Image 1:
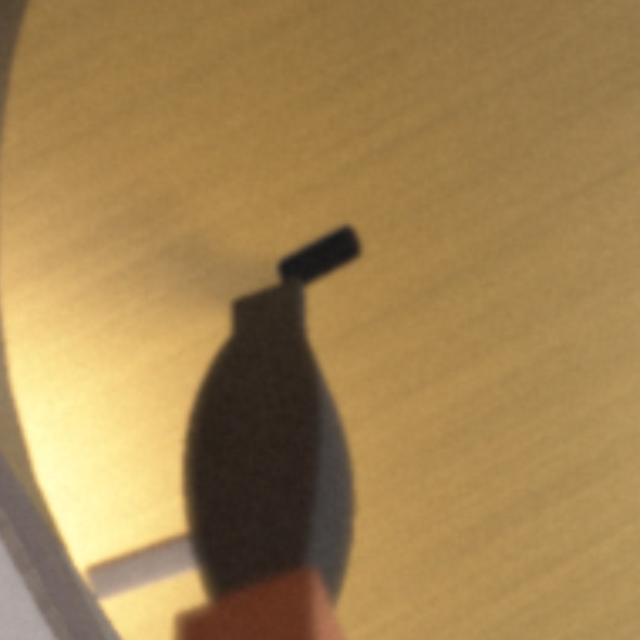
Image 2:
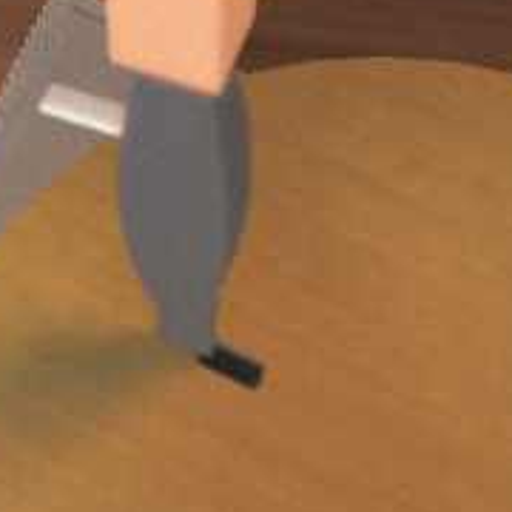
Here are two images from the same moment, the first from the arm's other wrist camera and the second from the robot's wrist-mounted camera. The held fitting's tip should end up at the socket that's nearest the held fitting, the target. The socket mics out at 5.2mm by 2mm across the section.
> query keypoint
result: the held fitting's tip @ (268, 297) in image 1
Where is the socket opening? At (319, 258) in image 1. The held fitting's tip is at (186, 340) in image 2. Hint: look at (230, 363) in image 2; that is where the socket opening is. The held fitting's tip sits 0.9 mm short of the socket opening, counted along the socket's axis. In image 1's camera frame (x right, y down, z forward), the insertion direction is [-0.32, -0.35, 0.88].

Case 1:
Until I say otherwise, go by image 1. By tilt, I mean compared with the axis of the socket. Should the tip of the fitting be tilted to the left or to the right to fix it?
The tip should be tilted to the left.
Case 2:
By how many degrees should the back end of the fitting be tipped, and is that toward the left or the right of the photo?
18°, toward the right.
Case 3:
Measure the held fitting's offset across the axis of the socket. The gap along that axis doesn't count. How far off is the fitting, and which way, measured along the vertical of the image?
1.9 mm toward the bottom
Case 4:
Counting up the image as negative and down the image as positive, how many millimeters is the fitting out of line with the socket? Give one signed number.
+1.9 mm
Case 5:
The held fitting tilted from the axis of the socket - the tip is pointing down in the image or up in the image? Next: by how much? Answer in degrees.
Up, 8°
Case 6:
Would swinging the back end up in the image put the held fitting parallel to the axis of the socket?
Yes
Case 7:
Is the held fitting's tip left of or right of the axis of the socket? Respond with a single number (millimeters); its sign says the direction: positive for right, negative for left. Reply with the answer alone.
-3.6
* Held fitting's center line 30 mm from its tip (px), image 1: (268, 537)
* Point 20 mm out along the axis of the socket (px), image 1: (443, 349)
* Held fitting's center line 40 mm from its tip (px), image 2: (183, 37)
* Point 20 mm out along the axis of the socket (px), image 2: (327, 274)
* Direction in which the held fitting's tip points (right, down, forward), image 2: [0.02, 0.50, 0.86]
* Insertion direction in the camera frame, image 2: [-0.29, 0.37, 0.88]
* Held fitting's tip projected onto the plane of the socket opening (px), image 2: (183, 344)
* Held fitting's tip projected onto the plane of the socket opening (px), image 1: (264, 293)
